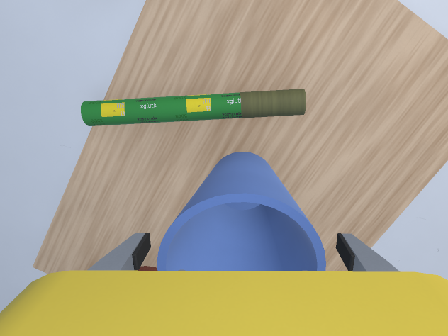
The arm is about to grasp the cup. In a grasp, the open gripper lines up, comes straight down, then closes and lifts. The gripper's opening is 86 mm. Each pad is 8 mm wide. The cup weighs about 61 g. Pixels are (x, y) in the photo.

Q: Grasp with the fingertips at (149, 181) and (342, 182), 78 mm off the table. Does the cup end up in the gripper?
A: No
